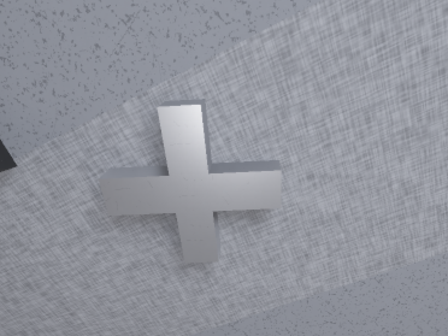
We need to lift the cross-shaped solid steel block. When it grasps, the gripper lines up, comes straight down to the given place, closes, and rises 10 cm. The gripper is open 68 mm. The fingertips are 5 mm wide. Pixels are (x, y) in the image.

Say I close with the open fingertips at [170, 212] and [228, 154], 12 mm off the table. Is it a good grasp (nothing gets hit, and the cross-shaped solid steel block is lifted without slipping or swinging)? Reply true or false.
true
